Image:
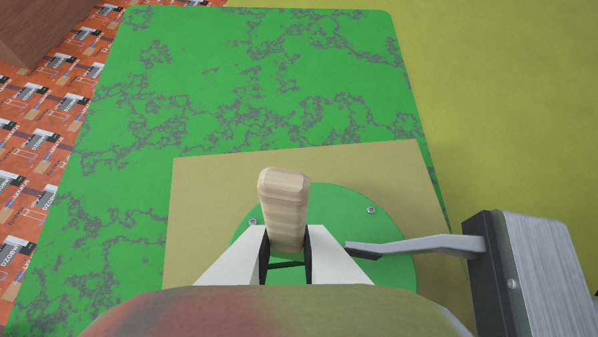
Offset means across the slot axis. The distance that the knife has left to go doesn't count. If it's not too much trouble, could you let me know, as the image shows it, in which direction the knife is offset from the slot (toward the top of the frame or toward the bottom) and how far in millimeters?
Toward the bottom of the frame, 1.2 mm
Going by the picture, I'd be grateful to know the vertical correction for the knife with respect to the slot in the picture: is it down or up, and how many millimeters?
Up, 1.2 mm
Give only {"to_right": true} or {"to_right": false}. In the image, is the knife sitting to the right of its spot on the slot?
{"to_right": true}
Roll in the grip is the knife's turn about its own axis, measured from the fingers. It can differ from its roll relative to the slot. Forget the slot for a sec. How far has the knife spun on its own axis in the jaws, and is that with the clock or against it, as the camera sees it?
10 degrees with the clock
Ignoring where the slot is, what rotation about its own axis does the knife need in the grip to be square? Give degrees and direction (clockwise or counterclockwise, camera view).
10° counterclockwise
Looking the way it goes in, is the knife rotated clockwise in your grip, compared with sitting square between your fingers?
Yes
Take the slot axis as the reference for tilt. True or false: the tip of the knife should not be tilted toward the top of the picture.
False
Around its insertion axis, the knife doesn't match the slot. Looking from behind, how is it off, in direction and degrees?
Clockwise by 16°
